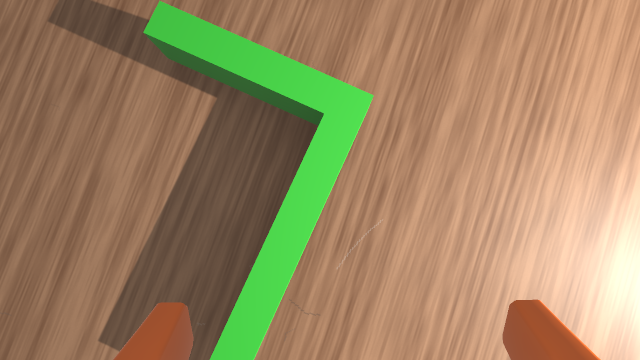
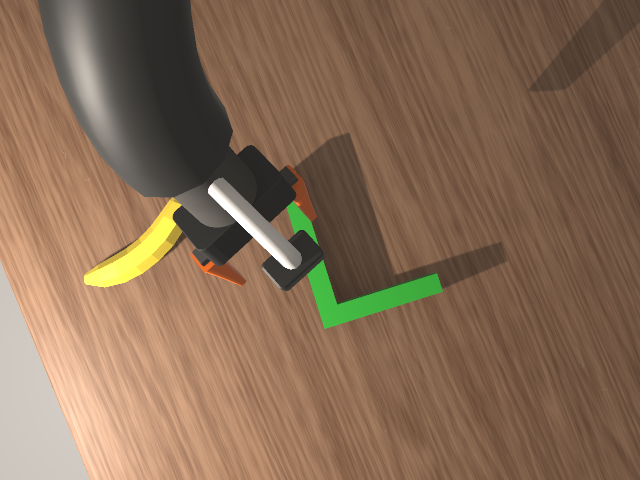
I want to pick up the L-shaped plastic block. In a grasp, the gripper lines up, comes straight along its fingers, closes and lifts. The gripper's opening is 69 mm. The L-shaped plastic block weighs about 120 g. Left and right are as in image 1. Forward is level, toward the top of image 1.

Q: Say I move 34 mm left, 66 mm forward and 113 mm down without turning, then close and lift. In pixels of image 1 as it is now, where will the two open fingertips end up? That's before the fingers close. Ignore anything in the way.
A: [199, 134] and [335, 132]

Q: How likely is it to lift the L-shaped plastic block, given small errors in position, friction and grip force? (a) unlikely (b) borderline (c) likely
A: a
